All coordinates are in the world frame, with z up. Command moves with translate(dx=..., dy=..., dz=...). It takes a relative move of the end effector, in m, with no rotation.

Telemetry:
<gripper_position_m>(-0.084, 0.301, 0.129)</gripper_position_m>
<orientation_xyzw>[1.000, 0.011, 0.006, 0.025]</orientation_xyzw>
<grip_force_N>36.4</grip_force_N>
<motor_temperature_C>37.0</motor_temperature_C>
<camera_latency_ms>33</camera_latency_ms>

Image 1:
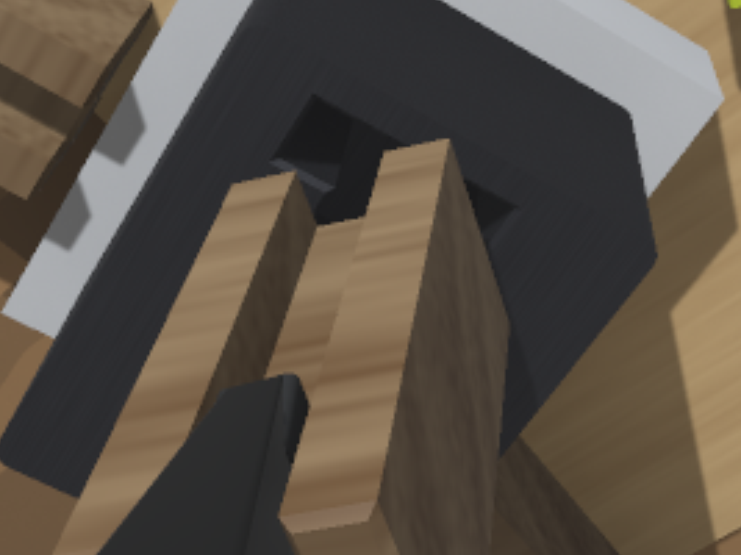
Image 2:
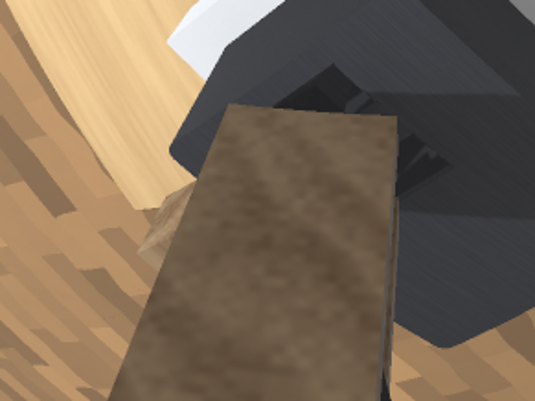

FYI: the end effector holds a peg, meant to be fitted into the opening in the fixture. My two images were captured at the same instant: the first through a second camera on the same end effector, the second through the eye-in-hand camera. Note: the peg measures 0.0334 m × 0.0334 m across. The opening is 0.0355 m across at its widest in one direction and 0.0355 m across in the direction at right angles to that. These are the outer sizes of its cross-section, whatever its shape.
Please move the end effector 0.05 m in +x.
translate(dx=0.050, dy=0.000, dz=0.000)
